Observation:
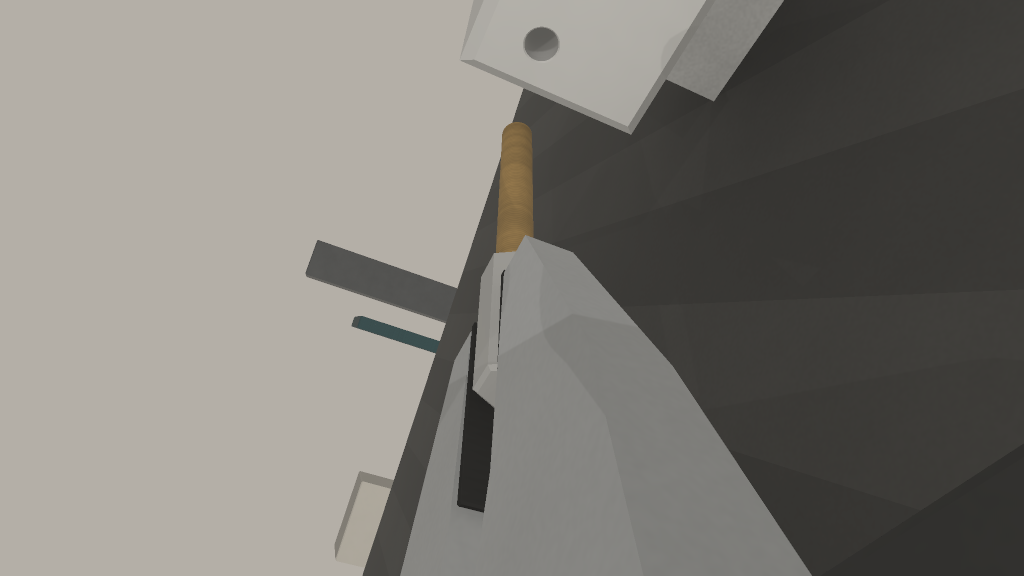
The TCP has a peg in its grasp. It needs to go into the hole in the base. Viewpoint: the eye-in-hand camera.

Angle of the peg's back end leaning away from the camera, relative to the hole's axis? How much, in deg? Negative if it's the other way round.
-1
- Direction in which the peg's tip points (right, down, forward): [0.02, -0.65, 0.76]
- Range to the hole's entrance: 11.2 cm
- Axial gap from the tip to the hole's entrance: 0.2 mm
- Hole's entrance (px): [541, 45]
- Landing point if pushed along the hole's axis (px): [517, 135]
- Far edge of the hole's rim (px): [540, 61]

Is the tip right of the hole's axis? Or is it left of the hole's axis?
Left

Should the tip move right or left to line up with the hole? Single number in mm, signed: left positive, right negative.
-3.2

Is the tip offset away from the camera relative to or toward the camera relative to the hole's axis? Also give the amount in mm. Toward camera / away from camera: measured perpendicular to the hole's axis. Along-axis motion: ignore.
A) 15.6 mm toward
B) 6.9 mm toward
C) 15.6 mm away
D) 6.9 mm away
C

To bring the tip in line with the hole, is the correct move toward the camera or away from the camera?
Toward
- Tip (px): [517, 135]
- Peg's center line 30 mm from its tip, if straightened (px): [509, 246]

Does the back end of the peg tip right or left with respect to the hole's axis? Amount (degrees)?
Right, 1°
